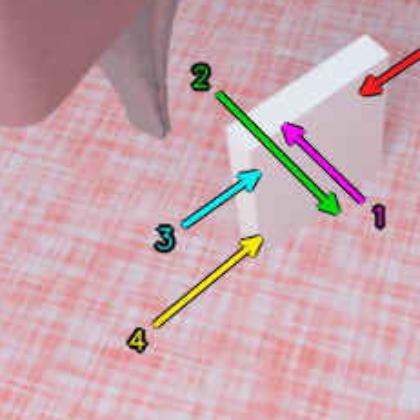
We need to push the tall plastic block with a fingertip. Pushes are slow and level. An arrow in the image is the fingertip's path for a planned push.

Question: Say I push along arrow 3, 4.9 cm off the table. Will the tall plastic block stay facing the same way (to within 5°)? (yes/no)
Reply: yes
